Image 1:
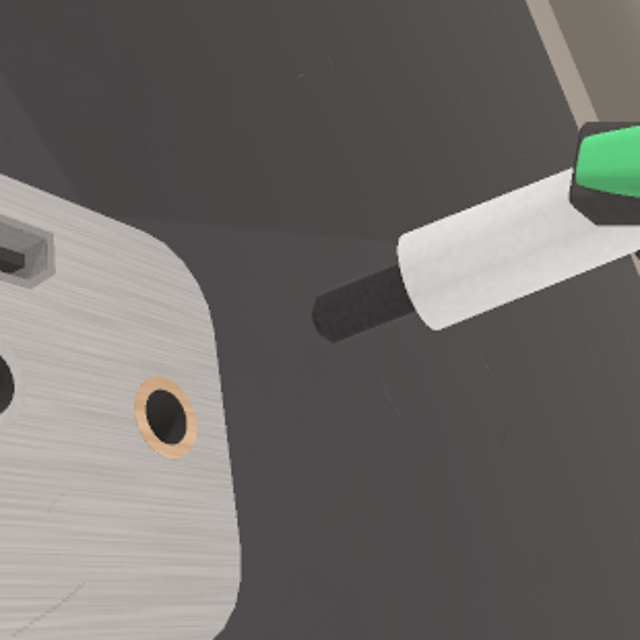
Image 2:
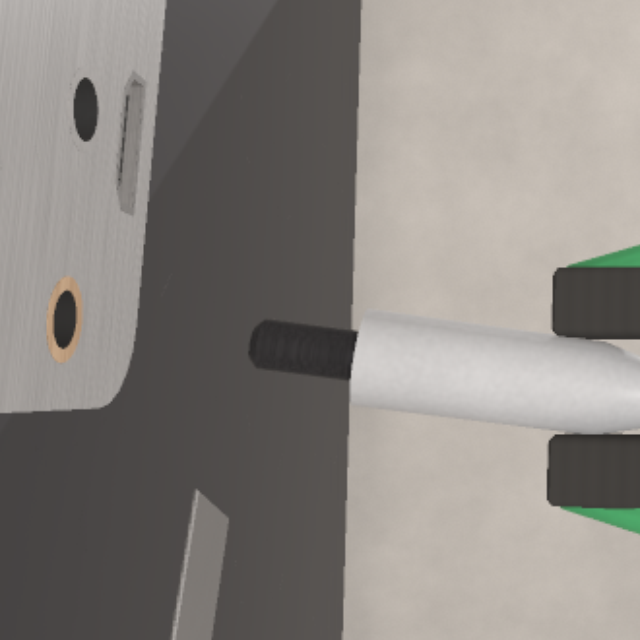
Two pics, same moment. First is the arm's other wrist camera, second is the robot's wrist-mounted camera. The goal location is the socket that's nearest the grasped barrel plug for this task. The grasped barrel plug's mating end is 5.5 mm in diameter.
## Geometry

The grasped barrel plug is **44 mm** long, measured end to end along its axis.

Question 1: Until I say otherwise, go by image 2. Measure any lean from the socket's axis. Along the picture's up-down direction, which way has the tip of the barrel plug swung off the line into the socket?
Upward

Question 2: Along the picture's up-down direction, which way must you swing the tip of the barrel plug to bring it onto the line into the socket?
Downward

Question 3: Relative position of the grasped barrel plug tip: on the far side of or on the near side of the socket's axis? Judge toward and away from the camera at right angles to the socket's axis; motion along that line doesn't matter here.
Far side

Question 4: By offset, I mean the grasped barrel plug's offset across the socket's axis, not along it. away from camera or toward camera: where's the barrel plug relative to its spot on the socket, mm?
away from camera, 3 mm

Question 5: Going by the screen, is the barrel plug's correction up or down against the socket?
The correction is up on the screen.

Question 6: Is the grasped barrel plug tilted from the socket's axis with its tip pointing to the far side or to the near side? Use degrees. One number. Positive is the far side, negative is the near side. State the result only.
+1
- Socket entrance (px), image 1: (166,417)
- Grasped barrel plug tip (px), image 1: (321,321)
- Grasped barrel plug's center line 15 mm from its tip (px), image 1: (457,267)
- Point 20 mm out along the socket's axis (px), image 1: (341,335)
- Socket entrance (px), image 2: (64,319)
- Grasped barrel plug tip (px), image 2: (254,342)
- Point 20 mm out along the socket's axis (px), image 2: (276,326)
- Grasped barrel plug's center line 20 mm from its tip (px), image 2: (444,367)
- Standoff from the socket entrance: 17 mm
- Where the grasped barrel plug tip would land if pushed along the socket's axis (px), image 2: (75,337)
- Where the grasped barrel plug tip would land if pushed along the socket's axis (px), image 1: (174,390)
